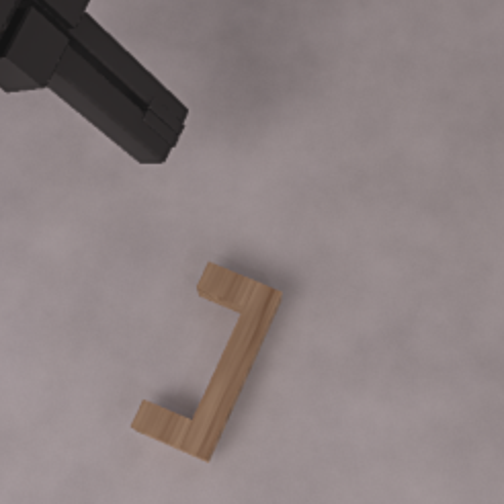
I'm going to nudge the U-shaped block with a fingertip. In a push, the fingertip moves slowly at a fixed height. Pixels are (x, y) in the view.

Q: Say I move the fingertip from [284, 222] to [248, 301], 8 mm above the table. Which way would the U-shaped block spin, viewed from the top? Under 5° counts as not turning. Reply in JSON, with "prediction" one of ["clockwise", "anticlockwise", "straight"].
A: {"prediction": "straight"}

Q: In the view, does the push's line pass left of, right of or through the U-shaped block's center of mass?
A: Through it

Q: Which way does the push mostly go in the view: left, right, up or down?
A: down
